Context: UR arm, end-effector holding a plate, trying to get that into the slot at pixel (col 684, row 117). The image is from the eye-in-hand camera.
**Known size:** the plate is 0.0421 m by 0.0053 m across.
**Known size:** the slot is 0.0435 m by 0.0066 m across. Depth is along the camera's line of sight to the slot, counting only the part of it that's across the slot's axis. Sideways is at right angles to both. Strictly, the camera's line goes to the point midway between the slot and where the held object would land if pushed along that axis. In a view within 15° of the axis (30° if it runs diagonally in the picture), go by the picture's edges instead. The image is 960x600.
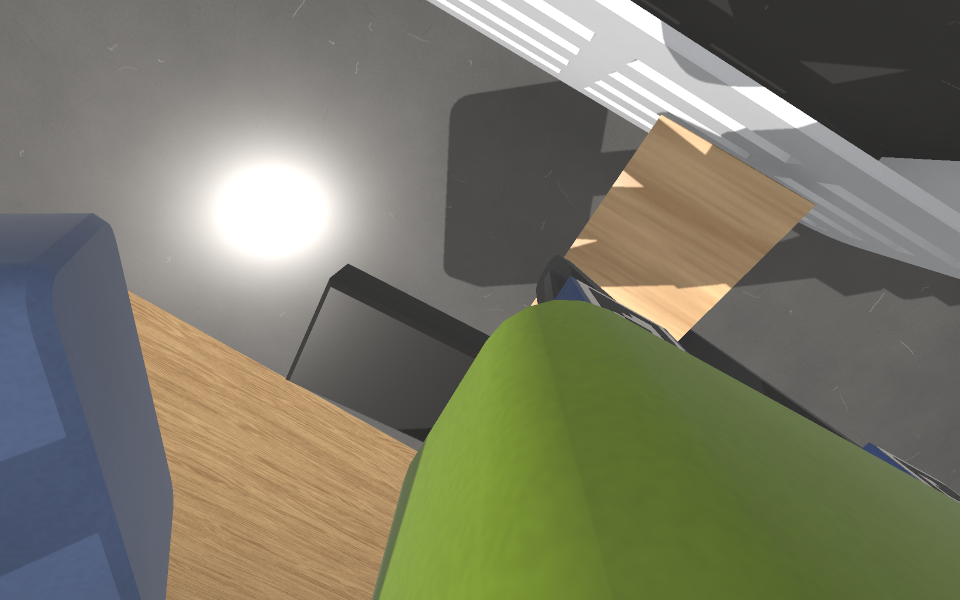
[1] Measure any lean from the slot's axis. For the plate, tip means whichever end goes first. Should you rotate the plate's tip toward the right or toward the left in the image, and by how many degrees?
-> Toward the left, 4°

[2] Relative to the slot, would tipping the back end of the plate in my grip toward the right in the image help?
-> Yes

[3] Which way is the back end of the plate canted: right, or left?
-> It's canted left.

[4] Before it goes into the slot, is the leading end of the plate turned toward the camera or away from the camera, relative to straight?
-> toward

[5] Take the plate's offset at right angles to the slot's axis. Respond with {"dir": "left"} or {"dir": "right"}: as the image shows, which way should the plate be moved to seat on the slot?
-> {"dir": "left"}
